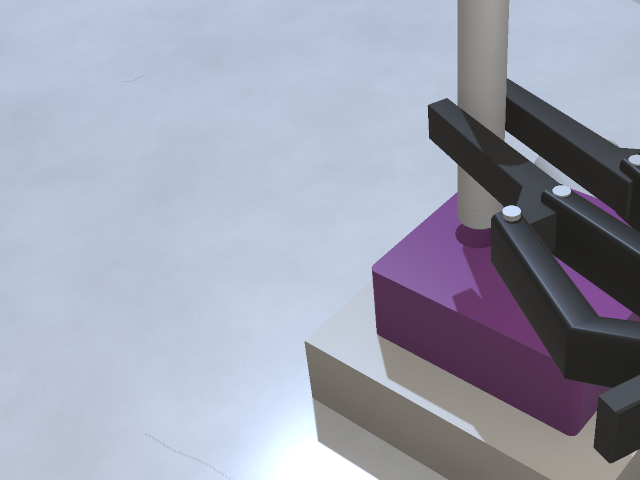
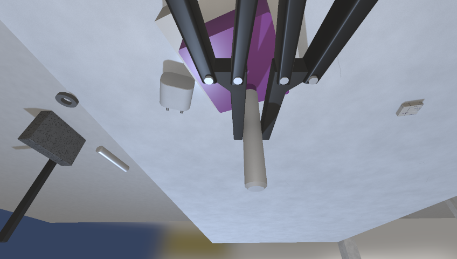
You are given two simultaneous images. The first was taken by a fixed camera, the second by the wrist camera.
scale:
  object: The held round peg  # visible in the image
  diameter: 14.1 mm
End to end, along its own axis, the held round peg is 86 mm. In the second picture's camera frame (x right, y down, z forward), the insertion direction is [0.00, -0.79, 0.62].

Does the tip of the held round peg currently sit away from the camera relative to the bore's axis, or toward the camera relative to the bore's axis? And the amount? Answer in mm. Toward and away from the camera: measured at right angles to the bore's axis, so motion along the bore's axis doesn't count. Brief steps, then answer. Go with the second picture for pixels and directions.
The second picture: leading end at (249, 93), bore at (248, 89)
The first picture: leading end at (479, 220), bore at (478, 233)
Let g be the gap along the axis, d the offset away from the second picture's camera, and s the offset to the right in the second picture
s ≈ 0.6 mm
In the second picture it looks 3.4 mm out along the axis: 0.65 g + 0.76 d = 3.4
In the first picture it looks 0.5 mm across the axis (right is positive): -0.66 d - 0.75 s = 0.5
Solving: g = 6.9 mm, d = -1.4 mm
Answer: Toward, 1.4 mm

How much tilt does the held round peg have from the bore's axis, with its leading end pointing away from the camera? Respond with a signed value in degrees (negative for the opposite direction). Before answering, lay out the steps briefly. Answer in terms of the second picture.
Leading end at (249, 93)
50 mm back along its center line: (252, 140)
If it were straight, that would be at (253, 139)
The difference has a component of 0.2 px away from the camera
At about 0.77 px/mm, that's 0.2 / 0.77 = 0.3 mm
Its back end leans asin(0.3 / 50) = 0° that way
Answer: 0

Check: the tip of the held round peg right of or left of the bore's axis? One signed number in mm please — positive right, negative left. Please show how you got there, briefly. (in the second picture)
Leading end at (249, 93), bore at (248, 89)
Gap along the axis ≈ 6.9 mm
Pushed straight in, it lands at (249, 88)
Its miss has a component of 0.7 px right
Scale that way ≈ 1.09 px/mm
Offset = 0.7 / 1.09 = 0.6 mm
Answer: +0.6

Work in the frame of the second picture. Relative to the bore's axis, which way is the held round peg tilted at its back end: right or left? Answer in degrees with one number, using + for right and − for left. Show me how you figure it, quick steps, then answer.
Leading end at (249, 93)
50 mm back along its center line: (252, 140)
If it were straight, that would be at (253, 139)
The difference has a component of 0.4 px left
At about 1.37 px/mm, that's 0.4 / 1.37 = 0.3 mm
Its back end leans asin(0.3 / 50) = 0° that way
Answer: 0

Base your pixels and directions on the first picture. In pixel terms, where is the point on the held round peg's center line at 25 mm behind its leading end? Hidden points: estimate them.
(480, 156)

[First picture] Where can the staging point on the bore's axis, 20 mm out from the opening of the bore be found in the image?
(478, 184)

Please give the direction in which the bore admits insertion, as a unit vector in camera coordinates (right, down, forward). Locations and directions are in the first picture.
[0.09, 0.77, 0.63]

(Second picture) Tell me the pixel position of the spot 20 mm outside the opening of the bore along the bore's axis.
(249, 105)

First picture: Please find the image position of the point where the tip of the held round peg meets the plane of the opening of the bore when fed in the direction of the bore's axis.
(479, 236)
